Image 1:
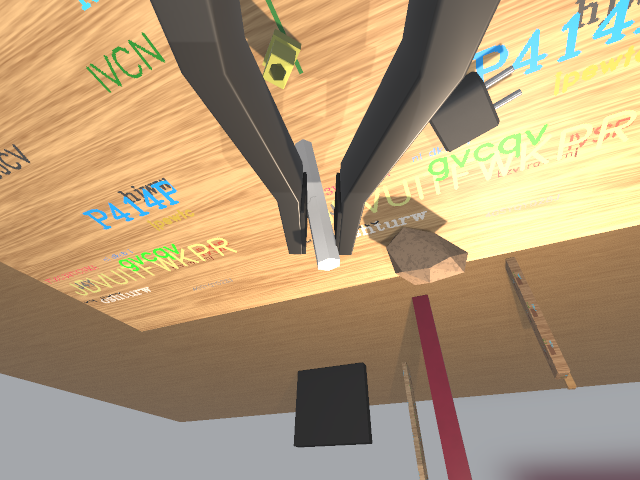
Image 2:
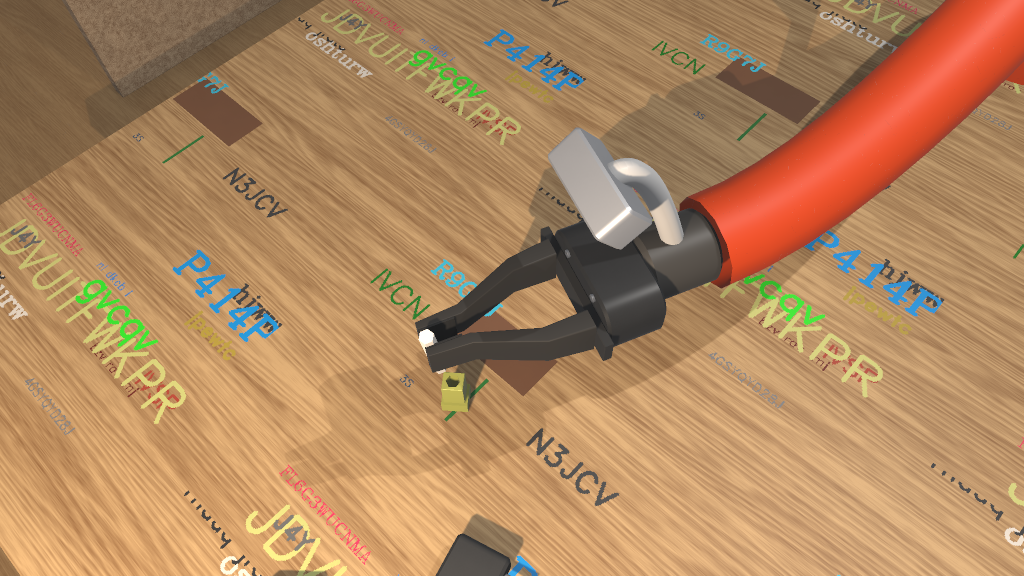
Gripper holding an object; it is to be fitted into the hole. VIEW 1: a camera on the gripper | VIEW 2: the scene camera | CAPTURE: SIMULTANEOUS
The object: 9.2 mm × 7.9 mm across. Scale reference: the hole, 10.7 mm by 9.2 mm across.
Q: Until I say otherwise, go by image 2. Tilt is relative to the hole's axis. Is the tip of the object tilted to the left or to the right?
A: The tip is tilted to the right.

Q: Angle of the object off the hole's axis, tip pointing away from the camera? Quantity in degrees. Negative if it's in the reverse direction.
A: +11

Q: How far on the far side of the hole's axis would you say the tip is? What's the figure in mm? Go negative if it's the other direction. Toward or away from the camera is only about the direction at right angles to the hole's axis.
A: -18.9
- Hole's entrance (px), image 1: (277, 72)
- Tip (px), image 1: (303, 147)
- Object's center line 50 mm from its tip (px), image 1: (321, 229)
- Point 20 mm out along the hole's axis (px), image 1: (273, 87)
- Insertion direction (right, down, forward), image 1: [0.01, -0.76, 0.65]
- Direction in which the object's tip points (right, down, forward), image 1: [-0.17, -0.81, 0.57]
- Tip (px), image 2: (440, 367)
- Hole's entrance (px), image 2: (452, 381)
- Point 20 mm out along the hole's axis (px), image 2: (450, 368)
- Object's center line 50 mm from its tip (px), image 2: (430, 344)
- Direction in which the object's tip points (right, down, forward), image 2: [0.04, 0.35, 0.94]
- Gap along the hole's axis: 61.8 mm
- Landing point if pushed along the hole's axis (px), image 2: (449, 406)
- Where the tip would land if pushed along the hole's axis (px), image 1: (308, 88)

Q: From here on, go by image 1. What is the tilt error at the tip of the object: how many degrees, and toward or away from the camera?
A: 3° toward the camera
